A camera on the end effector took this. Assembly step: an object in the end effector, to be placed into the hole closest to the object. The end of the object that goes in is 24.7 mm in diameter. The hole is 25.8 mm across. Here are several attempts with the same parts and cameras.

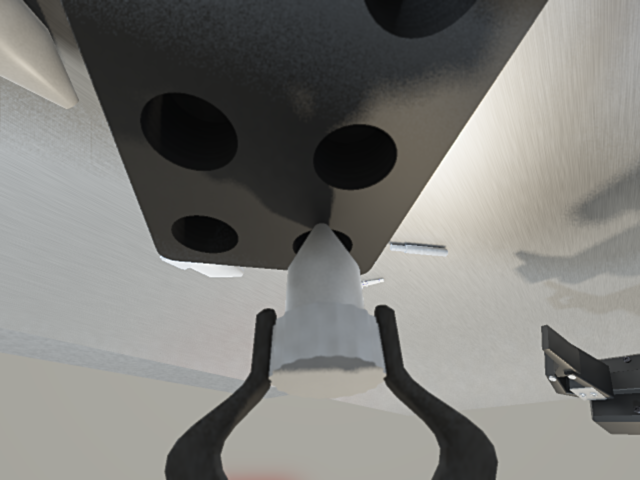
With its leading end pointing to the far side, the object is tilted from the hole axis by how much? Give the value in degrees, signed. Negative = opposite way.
8
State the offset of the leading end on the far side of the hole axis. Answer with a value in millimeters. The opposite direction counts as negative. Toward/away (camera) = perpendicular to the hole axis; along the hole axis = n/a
-13
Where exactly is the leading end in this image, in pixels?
[321, 229]
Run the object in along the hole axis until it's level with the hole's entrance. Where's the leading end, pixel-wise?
[321, 227]
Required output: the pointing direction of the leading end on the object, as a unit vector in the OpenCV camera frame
[-0.03, -0.72, 0.69]

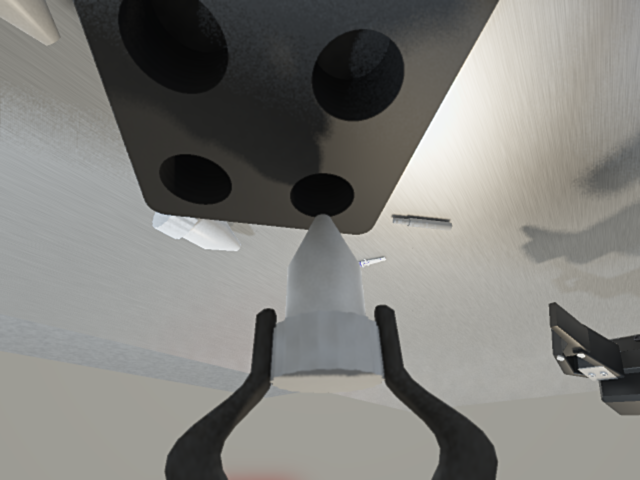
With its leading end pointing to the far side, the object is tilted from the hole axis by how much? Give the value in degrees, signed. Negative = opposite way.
0
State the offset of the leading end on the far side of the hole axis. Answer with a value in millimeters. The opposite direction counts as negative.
0
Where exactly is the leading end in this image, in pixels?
[322, 219]
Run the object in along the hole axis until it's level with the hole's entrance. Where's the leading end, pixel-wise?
[321, 197]
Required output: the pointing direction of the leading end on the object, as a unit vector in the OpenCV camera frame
[-0.02, -0.81, 0.58]

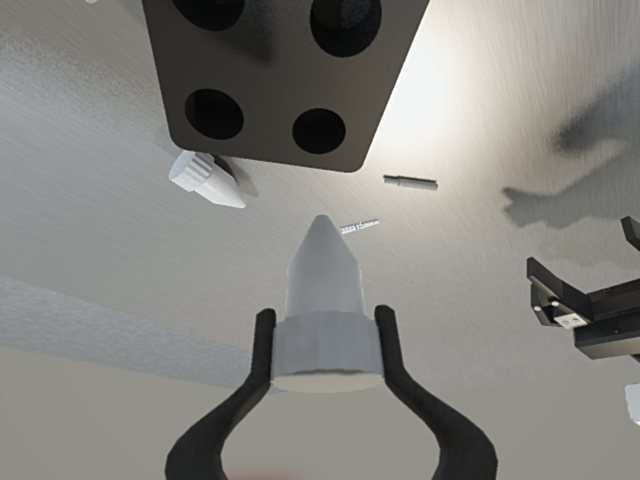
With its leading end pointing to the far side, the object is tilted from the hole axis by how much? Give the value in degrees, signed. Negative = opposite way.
0
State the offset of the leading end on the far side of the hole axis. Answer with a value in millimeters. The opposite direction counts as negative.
0
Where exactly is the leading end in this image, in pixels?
[321, 219]
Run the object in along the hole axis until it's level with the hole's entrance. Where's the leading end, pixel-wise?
[318, 132]
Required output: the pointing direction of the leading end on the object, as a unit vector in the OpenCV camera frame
[-0.02, -0.81, 0.58]

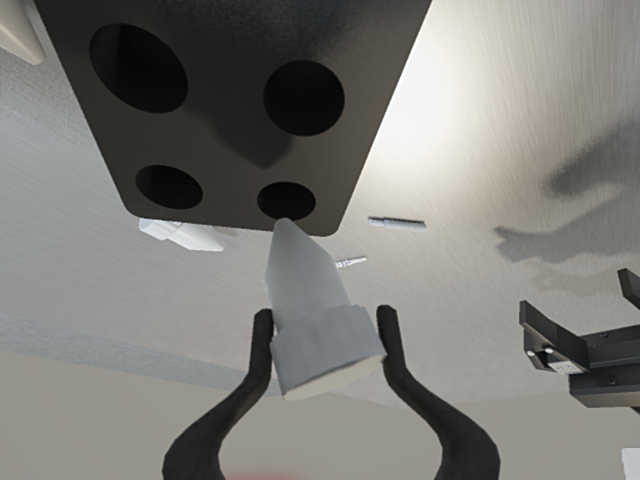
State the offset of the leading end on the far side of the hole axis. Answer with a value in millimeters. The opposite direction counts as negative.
-10
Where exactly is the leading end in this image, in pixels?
[282, 223]
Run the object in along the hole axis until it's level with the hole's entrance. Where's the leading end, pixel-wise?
[284, 185]
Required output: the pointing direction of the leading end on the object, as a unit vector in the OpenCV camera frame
[-0.33, -0.78, 0.54]

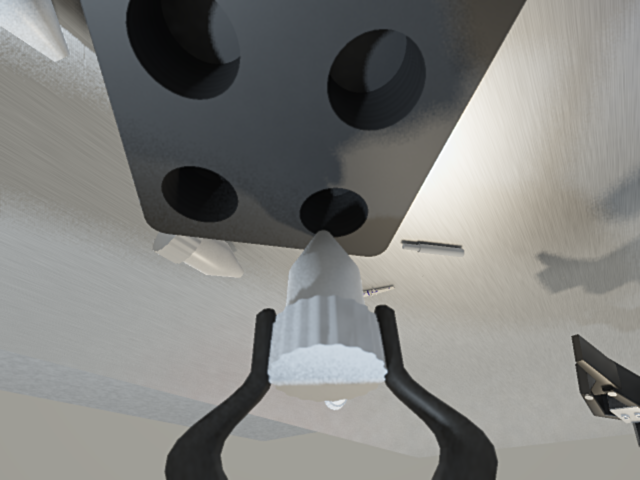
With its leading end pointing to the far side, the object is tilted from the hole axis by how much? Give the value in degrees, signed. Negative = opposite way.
8
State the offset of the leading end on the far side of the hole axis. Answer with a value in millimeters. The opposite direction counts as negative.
11
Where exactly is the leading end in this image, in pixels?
[323, 236]
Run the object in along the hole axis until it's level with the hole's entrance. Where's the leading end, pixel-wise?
[323, 235]
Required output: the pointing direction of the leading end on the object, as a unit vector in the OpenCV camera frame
[-0.01, -0.65, 0.76]

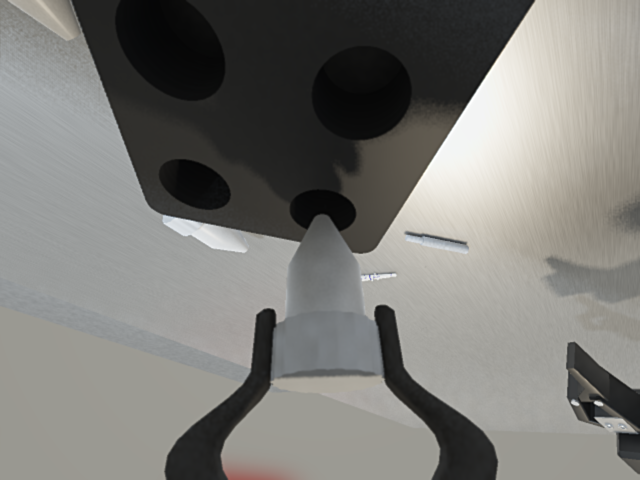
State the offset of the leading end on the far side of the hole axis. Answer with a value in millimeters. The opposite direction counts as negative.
0
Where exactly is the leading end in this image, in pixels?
[321, 219]
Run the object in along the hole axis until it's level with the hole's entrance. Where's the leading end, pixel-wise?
[322, 214]
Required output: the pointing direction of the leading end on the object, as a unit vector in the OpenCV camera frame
[-0.02, -0.81, 0.58]

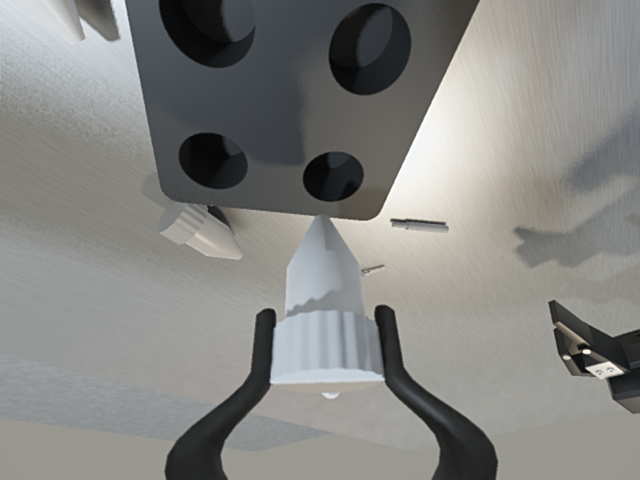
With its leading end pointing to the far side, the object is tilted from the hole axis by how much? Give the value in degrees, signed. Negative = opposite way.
-7
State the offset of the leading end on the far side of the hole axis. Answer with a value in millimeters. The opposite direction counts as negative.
2
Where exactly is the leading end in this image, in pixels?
[321, 219]
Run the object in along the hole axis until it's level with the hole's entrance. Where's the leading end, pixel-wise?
[317, 185]
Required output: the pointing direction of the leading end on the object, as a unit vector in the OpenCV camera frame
[-0.02, -0.81, 0.58]

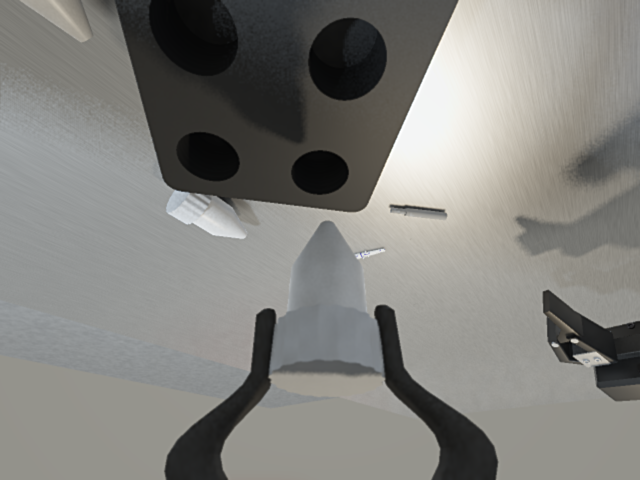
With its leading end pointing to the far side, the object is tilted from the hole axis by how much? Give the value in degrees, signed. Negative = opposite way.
4
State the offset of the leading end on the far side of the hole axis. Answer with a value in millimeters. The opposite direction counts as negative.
0
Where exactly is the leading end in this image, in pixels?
[327, 226]
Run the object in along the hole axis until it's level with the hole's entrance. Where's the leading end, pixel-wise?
[325, 173]
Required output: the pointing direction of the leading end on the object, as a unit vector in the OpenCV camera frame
[0.02, -0.75, 0.66]
